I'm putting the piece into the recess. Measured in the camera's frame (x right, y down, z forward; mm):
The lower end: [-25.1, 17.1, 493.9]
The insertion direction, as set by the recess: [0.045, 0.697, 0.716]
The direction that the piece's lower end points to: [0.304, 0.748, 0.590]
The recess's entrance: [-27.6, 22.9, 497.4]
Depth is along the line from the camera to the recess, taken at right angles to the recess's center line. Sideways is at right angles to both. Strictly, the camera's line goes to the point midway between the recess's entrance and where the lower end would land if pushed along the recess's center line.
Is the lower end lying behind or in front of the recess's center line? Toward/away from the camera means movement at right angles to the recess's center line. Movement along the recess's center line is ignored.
behind
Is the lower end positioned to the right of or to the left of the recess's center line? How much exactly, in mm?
right, 2.9 mm
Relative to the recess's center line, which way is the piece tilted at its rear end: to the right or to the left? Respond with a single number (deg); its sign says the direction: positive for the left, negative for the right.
14
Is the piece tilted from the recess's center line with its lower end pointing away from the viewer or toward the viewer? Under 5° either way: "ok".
toward
